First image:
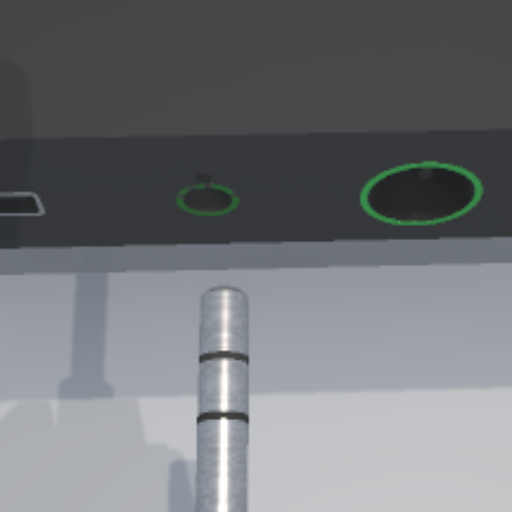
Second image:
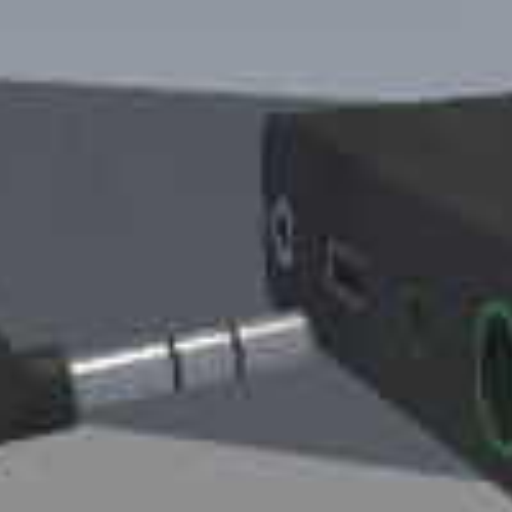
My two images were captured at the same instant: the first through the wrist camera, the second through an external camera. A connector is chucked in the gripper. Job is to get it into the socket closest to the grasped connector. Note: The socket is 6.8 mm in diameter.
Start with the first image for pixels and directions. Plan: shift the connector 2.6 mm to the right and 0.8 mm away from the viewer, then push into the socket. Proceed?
Not yet. That move goes the wrong way. Tilt the connector's back end 6° toward the viewer, pivoting on its tip. Shift the connector 2.6 mm to the left and 0.8 mm away from the viewer. Then slide it straight in.
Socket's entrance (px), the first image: (207, 200)
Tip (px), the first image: (224, 291)
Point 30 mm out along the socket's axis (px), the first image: (201, 407)
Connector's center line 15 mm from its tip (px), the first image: (223, 404)
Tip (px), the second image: (309, 334)
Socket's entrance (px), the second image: (418, 323)
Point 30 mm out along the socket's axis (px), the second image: (176, 347)
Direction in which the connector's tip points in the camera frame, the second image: [0.97, -0.21, 0.13]
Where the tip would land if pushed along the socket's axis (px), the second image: (424, 322)
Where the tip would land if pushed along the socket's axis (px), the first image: (226, 197)

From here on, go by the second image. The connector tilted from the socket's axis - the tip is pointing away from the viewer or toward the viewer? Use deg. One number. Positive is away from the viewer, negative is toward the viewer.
-2

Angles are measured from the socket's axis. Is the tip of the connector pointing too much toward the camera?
Yes
